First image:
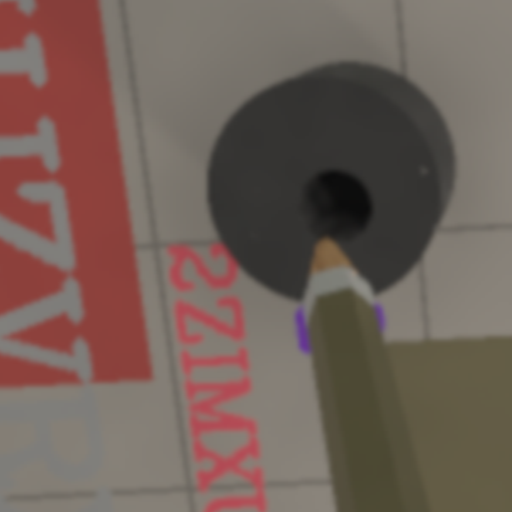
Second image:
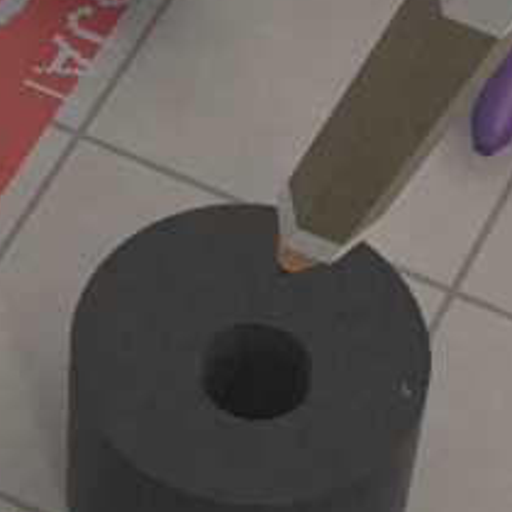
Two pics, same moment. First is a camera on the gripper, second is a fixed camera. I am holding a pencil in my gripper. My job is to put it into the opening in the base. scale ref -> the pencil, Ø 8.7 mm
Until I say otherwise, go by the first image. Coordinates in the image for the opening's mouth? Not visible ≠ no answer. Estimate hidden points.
(335, 206)
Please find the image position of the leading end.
(323, 233)
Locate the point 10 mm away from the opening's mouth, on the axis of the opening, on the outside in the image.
(322, 220)
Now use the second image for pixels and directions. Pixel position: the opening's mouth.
(255, 371)
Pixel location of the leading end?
(283, 270)
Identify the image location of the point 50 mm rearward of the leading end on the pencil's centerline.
(401, 103)
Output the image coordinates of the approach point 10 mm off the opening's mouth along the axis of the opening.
(261, 314)
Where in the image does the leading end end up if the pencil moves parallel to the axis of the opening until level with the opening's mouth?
(270, 379)
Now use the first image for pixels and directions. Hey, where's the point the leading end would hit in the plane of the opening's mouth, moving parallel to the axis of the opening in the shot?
(347, 207)
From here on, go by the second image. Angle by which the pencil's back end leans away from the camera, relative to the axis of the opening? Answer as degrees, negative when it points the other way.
-19
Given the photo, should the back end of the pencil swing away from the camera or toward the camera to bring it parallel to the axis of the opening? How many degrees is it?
away, 19 degrees
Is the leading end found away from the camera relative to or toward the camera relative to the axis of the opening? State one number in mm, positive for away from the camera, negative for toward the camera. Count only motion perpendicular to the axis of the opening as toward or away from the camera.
-0.8
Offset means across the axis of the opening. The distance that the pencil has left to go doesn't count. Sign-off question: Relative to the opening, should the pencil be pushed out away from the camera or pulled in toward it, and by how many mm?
Out away from the camera, 0.8 mm
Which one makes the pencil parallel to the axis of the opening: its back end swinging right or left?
left
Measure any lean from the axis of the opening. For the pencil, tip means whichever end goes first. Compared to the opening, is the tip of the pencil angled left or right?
Left.
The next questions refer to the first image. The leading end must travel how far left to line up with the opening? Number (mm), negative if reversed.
1.8
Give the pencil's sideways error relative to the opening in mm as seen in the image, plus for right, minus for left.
+1.8 mm
